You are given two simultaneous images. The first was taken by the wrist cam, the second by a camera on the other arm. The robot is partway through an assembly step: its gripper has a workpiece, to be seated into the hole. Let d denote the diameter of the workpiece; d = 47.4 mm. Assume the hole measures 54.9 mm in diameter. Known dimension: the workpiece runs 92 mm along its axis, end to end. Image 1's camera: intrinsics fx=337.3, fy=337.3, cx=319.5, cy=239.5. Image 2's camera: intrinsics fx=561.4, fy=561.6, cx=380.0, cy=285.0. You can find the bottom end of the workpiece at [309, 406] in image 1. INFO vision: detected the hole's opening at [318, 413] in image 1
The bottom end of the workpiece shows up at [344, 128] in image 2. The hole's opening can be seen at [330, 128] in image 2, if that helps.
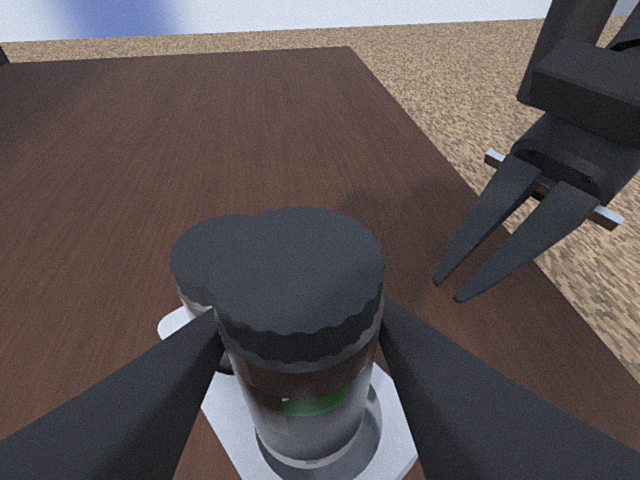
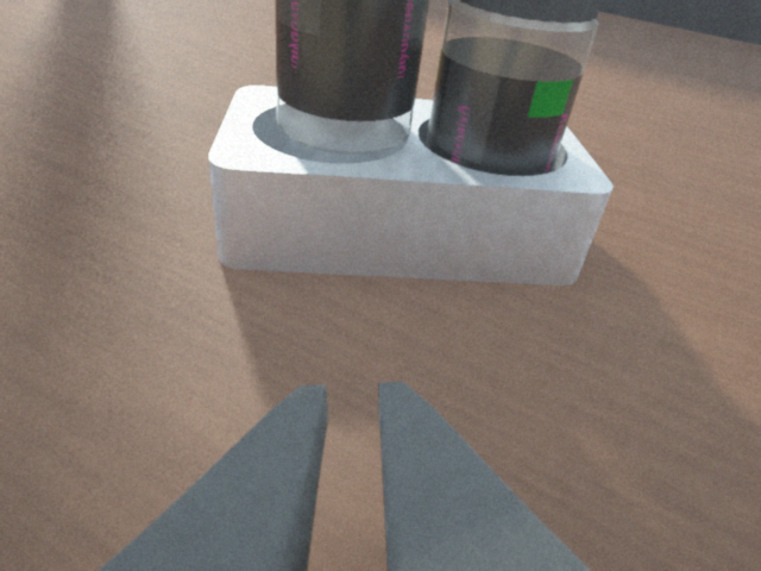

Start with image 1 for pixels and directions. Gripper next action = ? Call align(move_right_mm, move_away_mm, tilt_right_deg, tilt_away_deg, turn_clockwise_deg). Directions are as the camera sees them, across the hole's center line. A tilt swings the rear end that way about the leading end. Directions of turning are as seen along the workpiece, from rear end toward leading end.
align(3.8, -3.1, 0, 0, 0)
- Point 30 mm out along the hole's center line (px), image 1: [317, 381]
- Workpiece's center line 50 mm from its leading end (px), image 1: [304, 346]
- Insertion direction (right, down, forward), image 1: [0.01, 0.74, 0.67]
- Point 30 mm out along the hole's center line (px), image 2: [335, 39]
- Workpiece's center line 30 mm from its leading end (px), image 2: [350, 39]
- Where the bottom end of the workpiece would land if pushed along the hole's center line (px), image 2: [344, 128]
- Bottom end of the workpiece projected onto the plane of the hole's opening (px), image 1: [309, 406]
